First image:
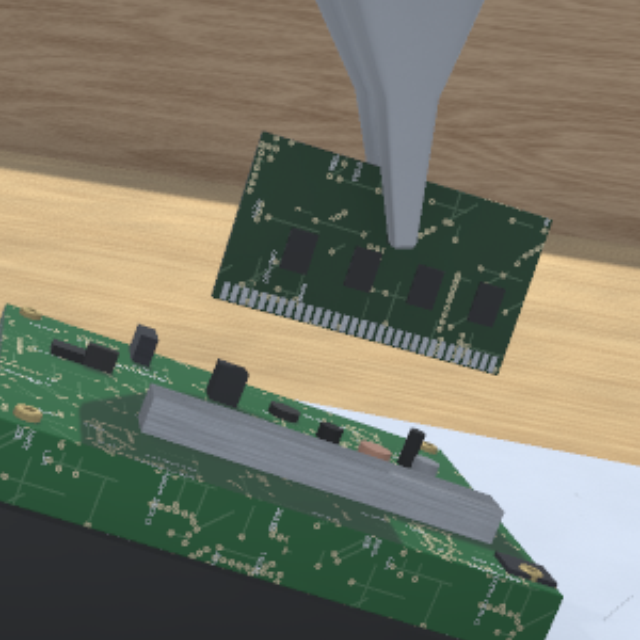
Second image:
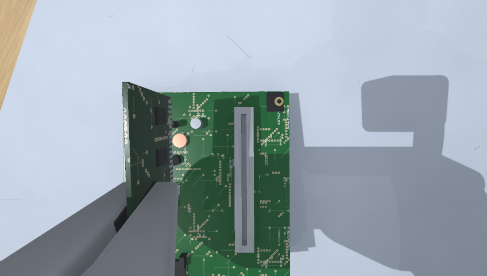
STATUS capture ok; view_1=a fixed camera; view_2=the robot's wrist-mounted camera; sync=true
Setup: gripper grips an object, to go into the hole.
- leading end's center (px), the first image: x=357, y=337
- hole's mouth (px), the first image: x=331, y=448
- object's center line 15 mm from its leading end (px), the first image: x=379, y=269
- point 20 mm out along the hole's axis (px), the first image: x=369, y=352
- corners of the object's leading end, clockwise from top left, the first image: x=216, y=297, x=490, y=372, x=492, y=374, x=216, y=299
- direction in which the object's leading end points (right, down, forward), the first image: [-0.31, 0.93, 0.19]
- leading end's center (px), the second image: x=171, y=174
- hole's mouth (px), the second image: x=244, y=179
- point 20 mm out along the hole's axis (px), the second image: x=243, y=189
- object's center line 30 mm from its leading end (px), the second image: x=139, y=200
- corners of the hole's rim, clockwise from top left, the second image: x=241, y=114, x=246, y=114, x=247, y=245, x=241, y=245
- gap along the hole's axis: 17.4 mm
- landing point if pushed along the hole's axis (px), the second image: x=183, y=169
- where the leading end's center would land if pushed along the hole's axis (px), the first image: x=327, y=412

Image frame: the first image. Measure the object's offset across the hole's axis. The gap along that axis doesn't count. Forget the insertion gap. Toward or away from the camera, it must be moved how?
Toward the camera

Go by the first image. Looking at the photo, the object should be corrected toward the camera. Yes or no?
Yes

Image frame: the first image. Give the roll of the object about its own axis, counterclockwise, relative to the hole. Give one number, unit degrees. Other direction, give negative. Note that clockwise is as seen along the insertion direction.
0

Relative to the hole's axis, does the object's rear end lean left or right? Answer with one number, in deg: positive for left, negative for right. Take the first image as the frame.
+3

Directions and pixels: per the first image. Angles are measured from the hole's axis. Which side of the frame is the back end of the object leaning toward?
Left

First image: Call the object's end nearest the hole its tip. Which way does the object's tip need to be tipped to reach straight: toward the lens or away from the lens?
Toward the lens, by 3°.

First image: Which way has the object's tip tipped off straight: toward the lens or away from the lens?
Away from the lens, by 3°.

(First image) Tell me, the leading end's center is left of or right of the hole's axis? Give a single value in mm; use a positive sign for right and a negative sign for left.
-3.4

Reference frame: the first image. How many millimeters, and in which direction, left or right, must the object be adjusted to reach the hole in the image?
3.4 mm, right

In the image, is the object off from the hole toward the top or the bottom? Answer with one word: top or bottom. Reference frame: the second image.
top

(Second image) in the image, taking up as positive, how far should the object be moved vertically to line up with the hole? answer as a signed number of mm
-5.2 mm
